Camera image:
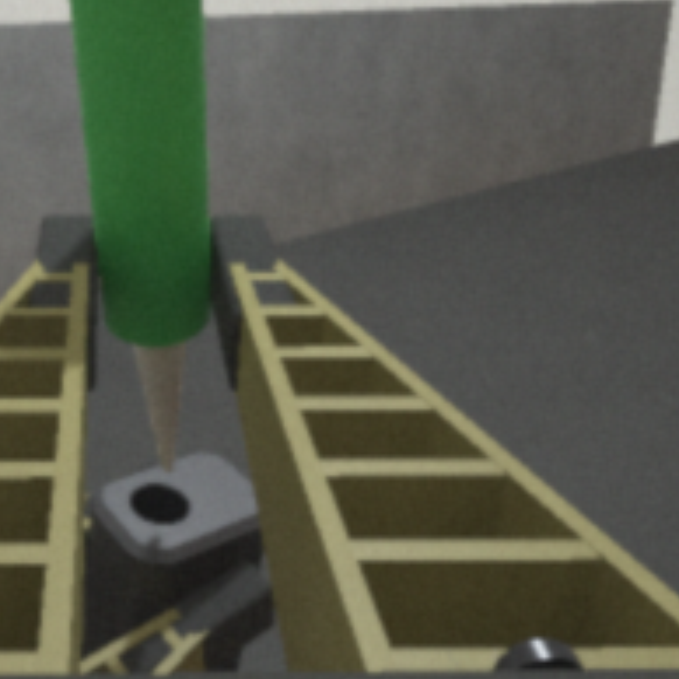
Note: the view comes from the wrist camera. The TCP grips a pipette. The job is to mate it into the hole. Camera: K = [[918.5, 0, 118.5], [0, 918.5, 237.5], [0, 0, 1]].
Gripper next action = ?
Swing the pipette's tail end 9° to the right and 11° away from the viewer, pivoting on its tip. Shift the pipette 3.4 mm away from the viewer. Then guide it straight in.
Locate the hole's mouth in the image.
(159, 503)
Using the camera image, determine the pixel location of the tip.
(167, 468)
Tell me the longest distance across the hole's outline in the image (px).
62
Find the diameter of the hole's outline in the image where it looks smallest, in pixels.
41
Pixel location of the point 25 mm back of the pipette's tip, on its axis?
(160, 361)
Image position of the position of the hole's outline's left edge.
(129, 498)
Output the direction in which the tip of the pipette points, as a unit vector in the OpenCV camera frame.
[0.08, 0.83, 0.55]
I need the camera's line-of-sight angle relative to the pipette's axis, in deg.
42
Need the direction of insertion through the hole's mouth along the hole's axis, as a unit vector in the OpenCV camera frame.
[-0.10, 0.91, 0.41]
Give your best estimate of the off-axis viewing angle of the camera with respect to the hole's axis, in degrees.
50
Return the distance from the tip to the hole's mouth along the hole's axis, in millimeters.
10.7
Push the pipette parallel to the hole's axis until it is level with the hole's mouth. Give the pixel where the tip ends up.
(160, 516)
